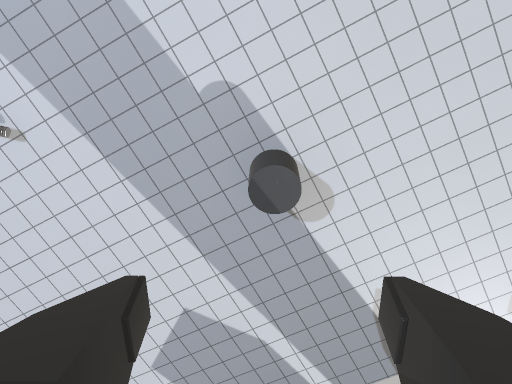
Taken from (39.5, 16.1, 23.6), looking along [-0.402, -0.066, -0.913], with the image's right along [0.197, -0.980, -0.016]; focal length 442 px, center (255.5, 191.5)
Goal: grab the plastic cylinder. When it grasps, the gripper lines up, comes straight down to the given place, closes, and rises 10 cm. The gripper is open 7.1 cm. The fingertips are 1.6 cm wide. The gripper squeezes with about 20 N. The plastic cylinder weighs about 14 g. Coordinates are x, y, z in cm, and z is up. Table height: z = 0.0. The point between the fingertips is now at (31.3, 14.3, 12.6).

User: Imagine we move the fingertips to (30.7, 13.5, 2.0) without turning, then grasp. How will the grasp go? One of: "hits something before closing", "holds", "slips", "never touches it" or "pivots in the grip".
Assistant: holds

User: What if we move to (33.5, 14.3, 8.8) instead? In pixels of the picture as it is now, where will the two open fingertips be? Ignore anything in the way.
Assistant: (179, 182) and (374, 181)

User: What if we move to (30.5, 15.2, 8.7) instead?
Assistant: (148, 248) and (329, 248)
